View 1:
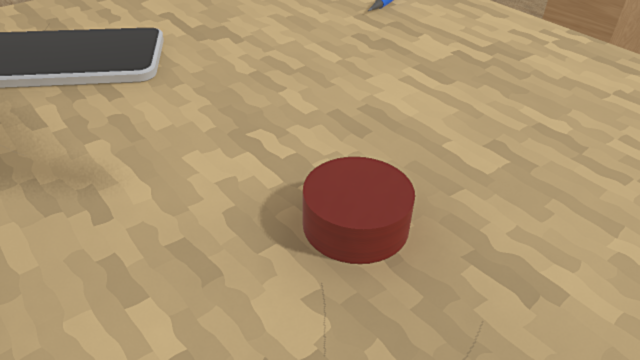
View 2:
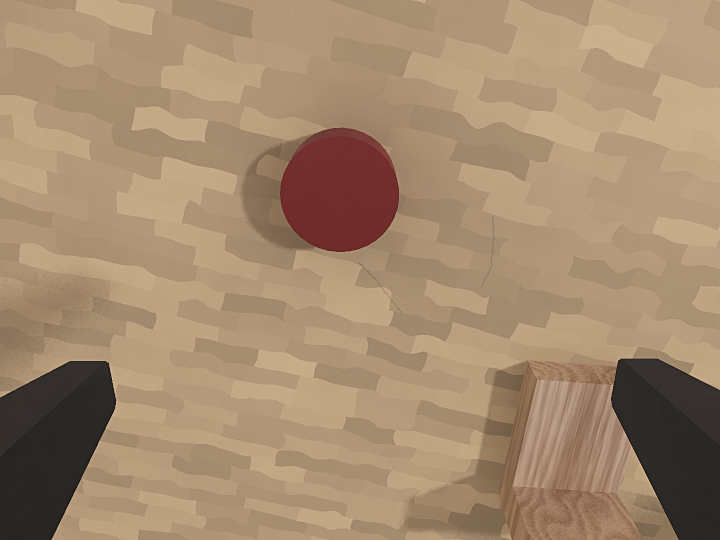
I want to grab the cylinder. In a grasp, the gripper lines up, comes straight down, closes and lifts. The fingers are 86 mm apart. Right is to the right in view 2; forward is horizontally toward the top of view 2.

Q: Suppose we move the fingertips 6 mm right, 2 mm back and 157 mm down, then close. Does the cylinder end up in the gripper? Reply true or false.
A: true

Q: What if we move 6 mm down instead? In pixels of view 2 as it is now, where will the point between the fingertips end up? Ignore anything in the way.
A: [364, 361]

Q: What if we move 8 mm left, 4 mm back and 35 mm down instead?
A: [327, 312]

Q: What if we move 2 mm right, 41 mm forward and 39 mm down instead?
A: [372, 103]
